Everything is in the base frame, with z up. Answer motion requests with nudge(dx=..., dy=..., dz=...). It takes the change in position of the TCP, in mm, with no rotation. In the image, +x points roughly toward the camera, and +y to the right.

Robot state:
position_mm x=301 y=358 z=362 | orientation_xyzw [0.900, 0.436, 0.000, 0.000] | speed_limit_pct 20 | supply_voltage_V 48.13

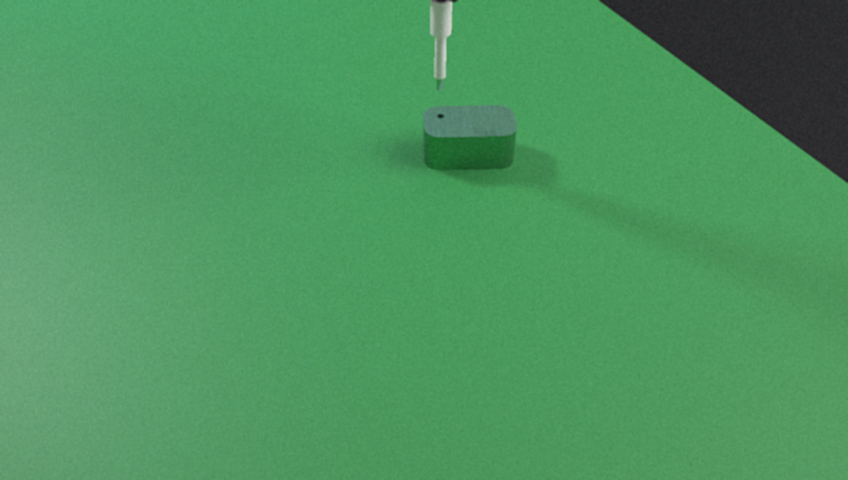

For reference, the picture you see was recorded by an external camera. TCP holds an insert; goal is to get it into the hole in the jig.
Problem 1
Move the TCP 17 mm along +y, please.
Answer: nudge(dx=0, dy=17, dz=0)
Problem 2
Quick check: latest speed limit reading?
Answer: 20%
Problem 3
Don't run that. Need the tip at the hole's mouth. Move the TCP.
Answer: nudge(dx=-2, dy=1, dz=-20)
